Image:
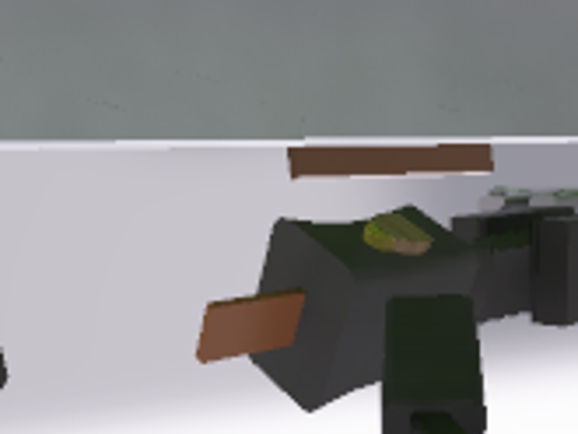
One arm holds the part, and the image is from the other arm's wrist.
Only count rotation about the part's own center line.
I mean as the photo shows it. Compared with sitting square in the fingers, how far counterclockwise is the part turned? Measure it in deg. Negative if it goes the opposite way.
-25
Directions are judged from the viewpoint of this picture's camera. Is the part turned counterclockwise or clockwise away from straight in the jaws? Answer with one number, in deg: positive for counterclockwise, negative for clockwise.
-25
